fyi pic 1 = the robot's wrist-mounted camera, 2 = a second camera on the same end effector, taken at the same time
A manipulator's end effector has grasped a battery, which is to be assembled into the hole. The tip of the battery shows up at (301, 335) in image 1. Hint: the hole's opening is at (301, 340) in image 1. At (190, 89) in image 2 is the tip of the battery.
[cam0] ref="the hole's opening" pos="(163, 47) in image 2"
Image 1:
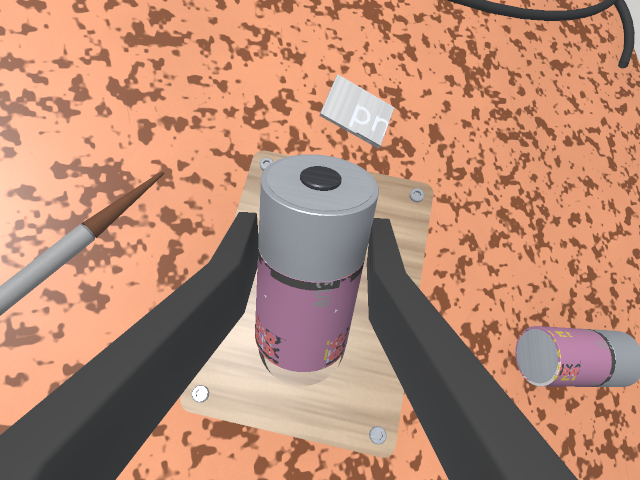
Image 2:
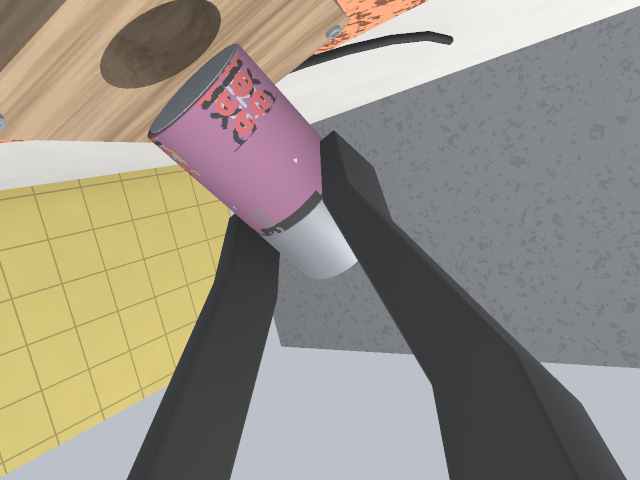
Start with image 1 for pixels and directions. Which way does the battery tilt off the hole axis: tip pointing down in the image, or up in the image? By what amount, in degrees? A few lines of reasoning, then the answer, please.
Tip at (301, 335)
50 mm back along its center line: (320, 180)
If it were straight, that would be at (297, 293)
The difference has a component of 126.6 px up in the image
At about 4.66 px/mm, that's 126.6 / 4.66 = 27.2 mm
Its tail end leans asin(27.2 / 50) = 33° that way, so its tip points down in the image
So: 33° down

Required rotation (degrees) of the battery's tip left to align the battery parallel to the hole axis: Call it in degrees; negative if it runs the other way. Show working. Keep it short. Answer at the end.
Tip at (301, 335)
50 mm back along its center line: (320, 180)
If it were straight, that would be at (297, 293)
The difference has a component of 22.6 px right
At about 4.98 px/mm, that's 22.6 / 4.98 = 4.5 mm
Its tail end leans asin(4.5 / 50) = 5° that way, so its tip points left
So: -5
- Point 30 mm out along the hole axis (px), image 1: (300, 322)
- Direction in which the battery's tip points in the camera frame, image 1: [-0.11, 0.79, 0.60]
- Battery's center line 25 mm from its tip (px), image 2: (274, 171)
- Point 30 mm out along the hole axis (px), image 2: (244, 173)
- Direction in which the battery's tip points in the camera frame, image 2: [-0.62, -0.59, -0.51]
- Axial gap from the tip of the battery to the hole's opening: 10.0 mm
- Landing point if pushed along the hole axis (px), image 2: (163, 47)
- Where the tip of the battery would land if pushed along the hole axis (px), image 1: (301, 340)
